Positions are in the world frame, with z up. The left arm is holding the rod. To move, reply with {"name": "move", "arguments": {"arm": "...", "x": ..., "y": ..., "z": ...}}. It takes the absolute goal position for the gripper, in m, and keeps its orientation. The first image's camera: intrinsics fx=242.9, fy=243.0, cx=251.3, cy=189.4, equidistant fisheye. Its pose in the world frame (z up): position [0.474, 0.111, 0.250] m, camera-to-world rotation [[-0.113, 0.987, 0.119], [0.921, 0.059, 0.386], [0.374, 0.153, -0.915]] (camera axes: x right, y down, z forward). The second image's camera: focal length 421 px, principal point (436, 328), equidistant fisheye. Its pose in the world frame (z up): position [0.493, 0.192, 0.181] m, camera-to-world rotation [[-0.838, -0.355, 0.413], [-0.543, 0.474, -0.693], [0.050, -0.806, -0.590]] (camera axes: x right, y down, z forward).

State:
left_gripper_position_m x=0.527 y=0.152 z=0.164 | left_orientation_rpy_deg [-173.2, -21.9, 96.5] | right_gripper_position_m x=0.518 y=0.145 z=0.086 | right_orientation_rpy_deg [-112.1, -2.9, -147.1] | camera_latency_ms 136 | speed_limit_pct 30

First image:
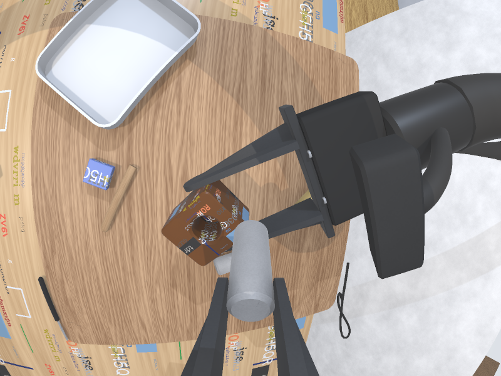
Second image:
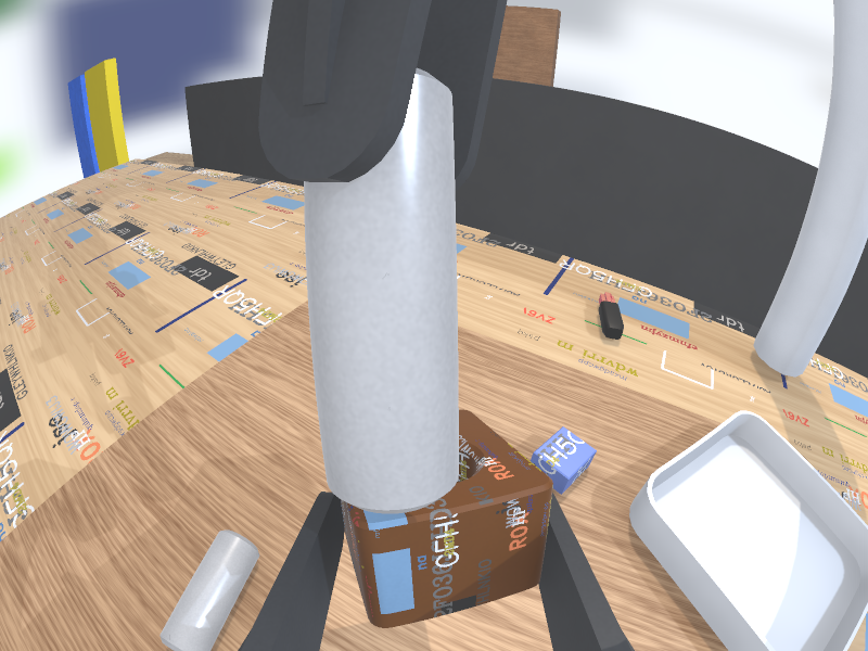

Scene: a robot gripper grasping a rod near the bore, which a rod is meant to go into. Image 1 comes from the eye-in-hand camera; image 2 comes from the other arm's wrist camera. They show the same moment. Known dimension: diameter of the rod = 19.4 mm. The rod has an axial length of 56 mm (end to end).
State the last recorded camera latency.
136 ms
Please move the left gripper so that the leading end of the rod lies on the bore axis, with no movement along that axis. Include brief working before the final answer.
Now at x=0.527 y=0.152 z=0.164
Move by x=0.009 y=-0.025 z=-0.012
x: 0.527 + 0.009 = 0.536
y: 0.152 - 0.025 = 0.127
z: 0.164 - 0.012 = 0.152
Answer: {"name": "move", "arguments": {"arm": "left", "x": 0.536, "y": 0.127, "z": 0.152}}
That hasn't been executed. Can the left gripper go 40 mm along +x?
{"name": "move", "arguments": {"arm": "left", "x": 0.567, "y": 0.152, "z": 0.164}}
